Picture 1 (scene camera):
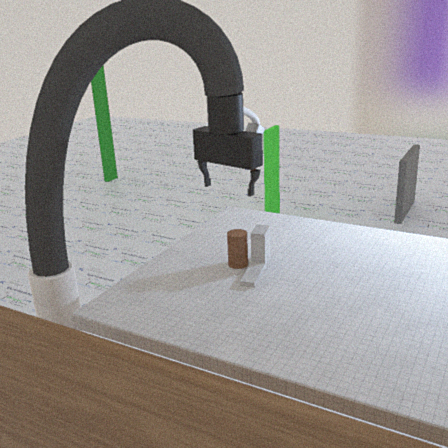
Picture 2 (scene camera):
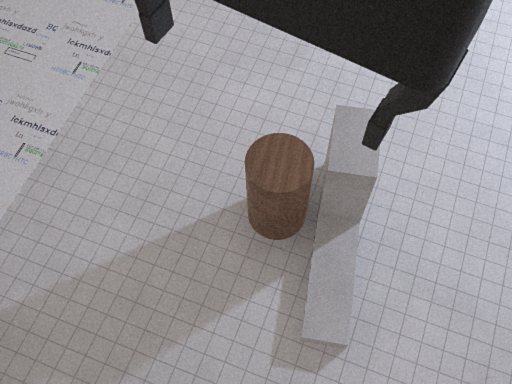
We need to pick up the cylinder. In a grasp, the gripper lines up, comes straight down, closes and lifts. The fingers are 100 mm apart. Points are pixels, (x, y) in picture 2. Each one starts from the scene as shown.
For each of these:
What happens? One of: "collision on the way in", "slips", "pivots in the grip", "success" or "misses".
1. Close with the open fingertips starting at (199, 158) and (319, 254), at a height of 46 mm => slips
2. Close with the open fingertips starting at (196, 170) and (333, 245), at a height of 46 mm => slips
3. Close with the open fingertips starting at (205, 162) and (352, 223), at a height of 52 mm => success
